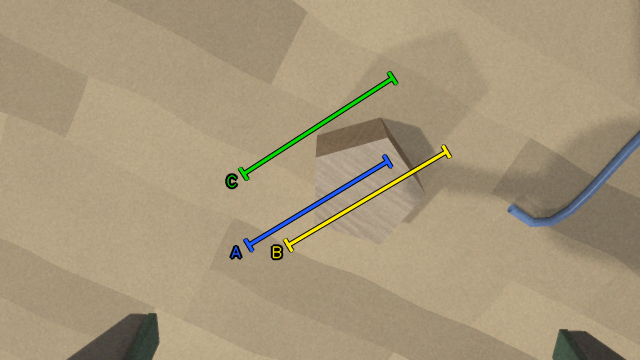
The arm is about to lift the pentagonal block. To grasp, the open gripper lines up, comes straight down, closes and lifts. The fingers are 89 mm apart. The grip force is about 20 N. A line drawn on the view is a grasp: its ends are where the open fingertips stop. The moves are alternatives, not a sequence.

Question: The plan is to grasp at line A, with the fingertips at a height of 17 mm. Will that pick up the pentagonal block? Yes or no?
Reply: No

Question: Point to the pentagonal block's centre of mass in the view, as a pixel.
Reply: [362, 179]

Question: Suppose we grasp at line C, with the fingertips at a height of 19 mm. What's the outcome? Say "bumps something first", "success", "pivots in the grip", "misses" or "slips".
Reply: misses
